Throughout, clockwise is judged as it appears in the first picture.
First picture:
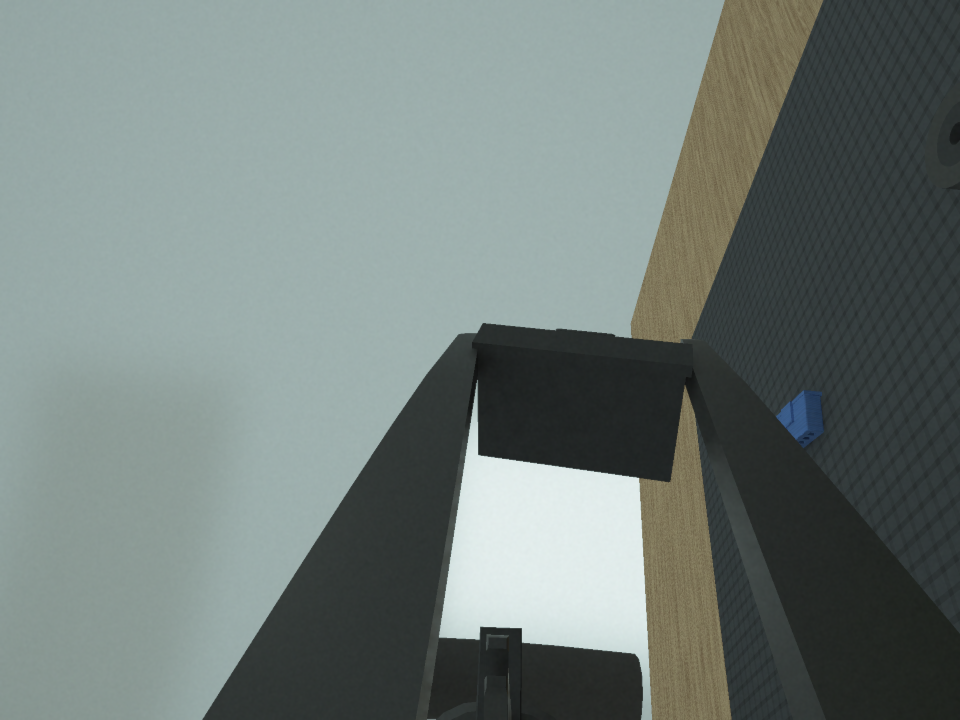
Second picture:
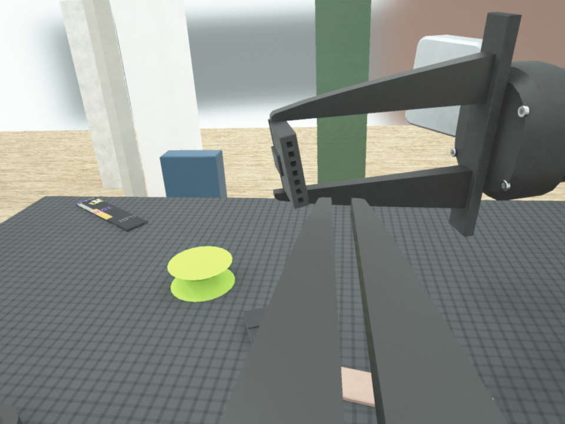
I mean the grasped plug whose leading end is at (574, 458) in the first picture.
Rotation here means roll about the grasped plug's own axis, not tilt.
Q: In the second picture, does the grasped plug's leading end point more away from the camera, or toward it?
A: toward
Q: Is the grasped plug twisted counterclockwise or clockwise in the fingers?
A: clockwise
